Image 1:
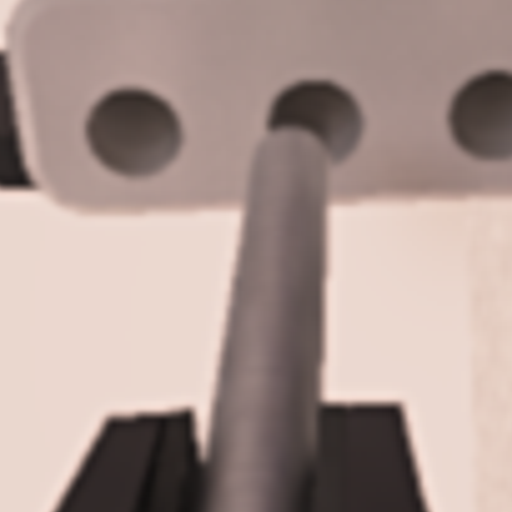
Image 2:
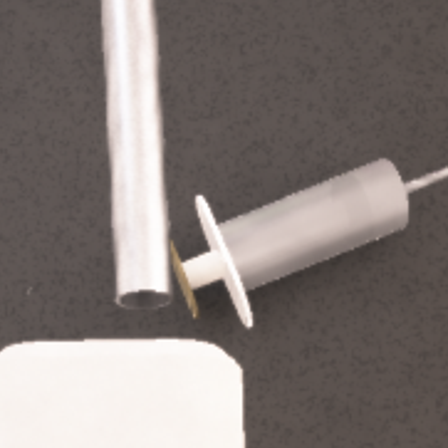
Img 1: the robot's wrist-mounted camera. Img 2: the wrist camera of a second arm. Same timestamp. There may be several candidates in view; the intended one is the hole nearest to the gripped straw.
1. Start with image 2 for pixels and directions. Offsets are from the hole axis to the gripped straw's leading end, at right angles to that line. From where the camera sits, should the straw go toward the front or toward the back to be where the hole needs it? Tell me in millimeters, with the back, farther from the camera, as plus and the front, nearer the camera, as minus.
+1.6 mm
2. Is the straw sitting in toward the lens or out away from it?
in
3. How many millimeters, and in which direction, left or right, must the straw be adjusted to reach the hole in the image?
1.1 mm, right
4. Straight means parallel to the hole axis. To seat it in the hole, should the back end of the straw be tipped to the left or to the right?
right
